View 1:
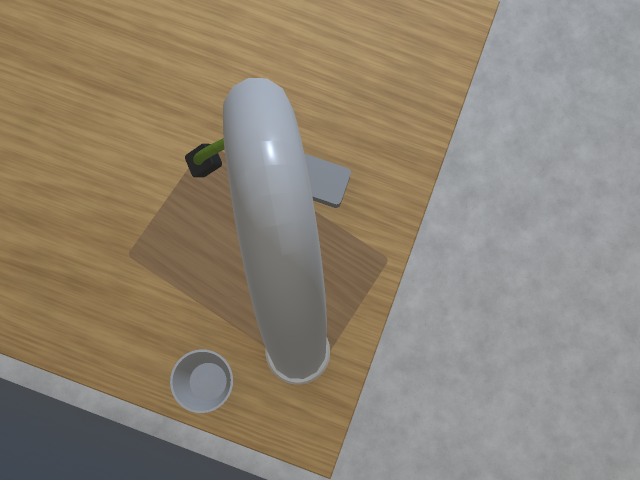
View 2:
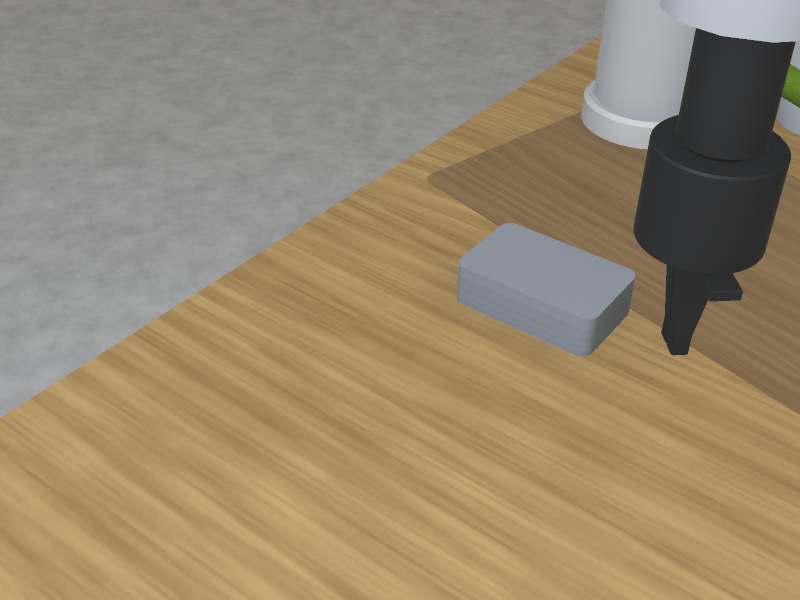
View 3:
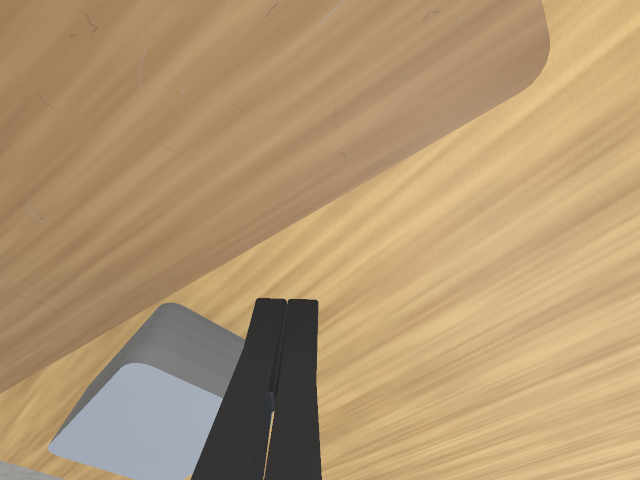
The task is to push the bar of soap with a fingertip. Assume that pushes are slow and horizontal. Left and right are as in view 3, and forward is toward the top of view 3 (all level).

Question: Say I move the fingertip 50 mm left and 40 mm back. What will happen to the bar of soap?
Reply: It slides, and turns counterclockwise by about 15° (seen from above).
